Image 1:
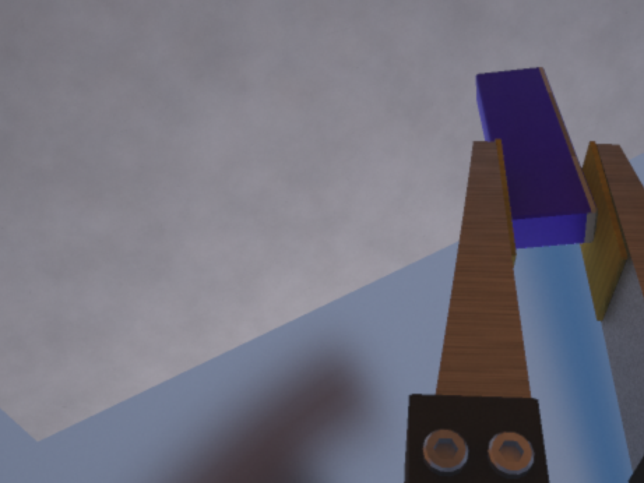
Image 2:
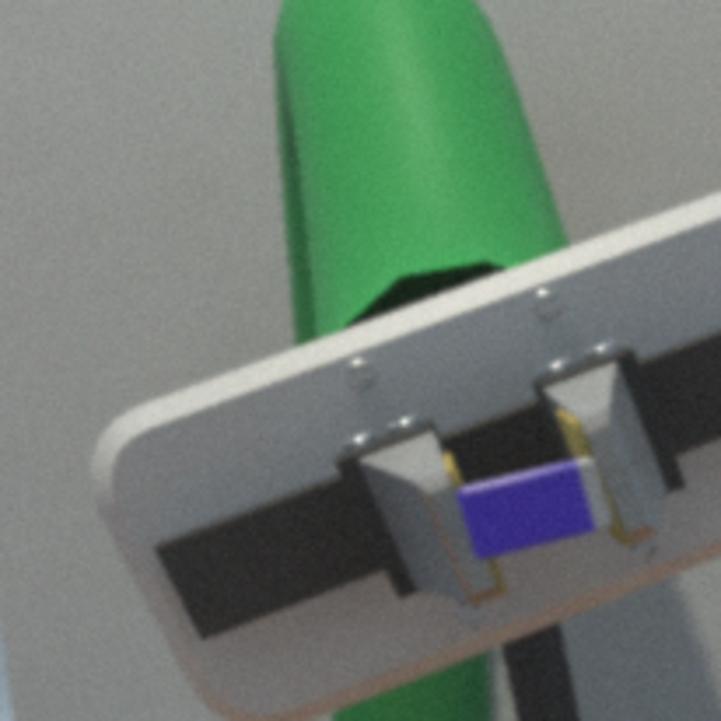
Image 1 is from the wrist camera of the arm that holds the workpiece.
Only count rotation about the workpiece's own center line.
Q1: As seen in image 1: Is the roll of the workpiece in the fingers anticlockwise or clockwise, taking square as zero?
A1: anticlockwise
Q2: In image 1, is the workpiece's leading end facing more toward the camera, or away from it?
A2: away
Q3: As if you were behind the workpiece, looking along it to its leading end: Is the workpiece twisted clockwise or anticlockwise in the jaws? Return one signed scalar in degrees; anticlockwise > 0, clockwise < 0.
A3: +7
